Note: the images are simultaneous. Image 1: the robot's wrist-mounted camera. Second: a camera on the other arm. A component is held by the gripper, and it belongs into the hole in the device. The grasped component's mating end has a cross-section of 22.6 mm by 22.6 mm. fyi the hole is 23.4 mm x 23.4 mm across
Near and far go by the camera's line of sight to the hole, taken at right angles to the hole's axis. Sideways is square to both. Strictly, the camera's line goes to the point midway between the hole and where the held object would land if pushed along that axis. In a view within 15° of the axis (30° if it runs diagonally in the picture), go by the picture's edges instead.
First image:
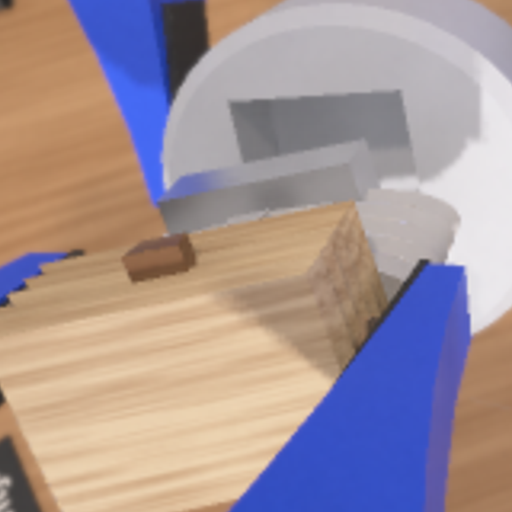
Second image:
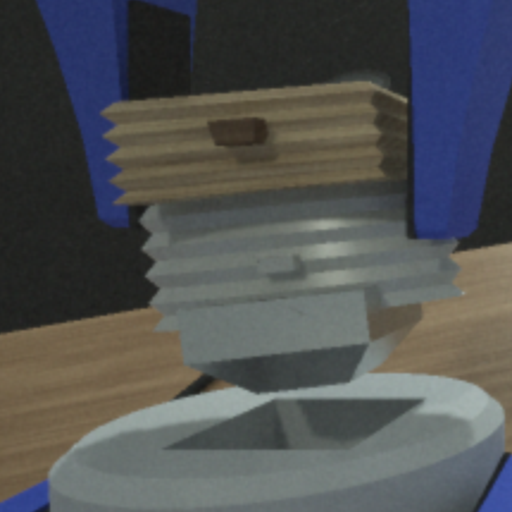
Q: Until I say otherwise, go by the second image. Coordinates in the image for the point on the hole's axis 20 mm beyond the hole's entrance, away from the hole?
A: (303, 276)
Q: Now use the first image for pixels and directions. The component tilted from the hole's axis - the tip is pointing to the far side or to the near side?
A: Far side
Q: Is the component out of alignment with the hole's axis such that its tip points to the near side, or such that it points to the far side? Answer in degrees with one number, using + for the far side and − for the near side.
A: +4
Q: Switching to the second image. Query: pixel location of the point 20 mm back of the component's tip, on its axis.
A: (304, 238)
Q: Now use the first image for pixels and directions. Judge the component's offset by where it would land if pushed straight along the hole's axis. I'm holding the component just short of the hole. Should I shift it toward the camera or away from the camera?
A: I should shift it toward the camera.
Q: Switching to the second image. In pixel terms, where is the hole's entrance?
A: (307, 421)
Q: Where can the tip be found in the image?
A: (322, 378)
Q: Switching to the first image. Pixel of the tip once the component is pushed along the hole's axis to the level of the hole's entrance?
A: (333, 196)
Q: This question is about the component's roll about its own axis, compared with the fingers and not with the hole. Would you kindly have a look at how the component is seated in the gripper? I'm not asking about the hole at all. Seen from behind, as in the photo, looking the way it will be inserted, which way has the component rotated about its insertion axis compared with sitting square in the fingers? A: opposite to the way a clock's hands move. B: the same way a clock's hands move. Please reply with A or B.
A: A
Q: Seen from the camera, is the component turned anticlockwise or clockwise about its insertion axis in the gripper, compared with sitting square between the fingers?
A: Anticlockwise
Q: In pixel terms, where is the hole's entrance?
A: (331, 174)
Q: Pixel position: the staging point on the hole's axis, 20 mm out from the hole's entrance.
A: (260, 250)
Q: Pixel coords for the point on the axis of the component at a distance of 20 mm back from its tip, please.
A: (260, 298)
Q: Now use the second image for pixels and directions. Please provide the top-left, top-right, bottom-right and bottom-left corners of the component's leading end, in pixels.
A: (257, 394), (298, 375), (380, 365), (349, 383)
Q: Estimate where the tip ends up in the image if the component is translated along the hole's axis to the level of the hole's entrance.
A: (323, 414)
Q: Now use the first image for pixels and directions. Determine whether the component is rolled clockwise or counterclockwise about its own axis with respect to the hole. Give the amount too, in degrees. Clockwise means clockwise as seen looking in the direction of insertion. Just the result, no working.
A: 6 deg counterclockwise
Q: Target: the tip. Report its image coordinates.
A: (316, 214)
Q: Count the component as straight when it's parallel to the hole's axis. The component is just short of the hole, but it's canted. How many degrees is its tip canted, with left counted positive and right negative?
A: +4°
